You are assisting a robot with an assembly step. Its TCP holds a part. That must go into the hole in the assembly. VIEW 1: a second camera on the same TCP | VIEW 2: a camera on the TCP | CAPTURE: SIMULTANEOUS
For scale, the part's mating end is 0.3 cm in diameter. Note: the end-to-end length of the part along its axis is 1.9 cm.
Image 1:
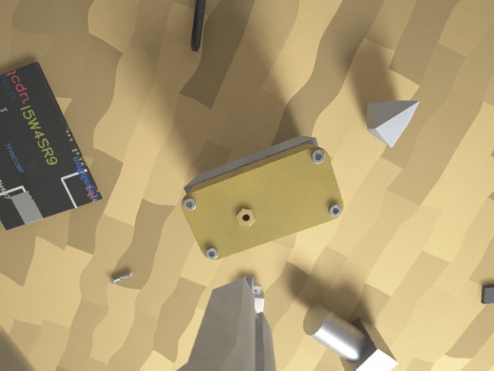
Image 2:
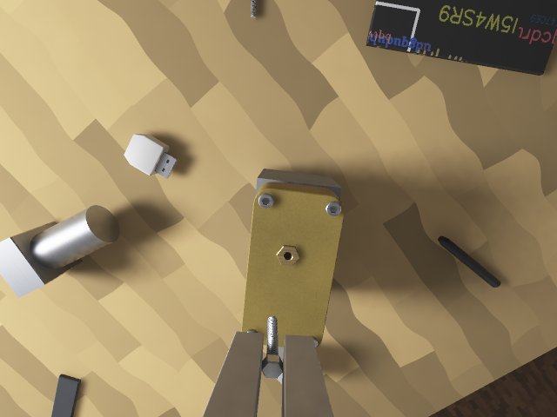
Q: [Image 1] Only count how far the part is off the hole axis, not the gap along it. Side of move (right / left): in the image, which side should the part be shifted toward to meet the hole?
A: Left
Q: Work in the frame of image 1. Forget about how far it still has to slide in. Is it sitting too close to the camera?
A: No
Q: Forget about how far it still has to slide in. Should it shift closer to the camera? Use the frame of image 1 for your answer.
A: Yes
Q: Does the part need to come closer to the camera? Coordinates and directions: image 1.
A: Yes.
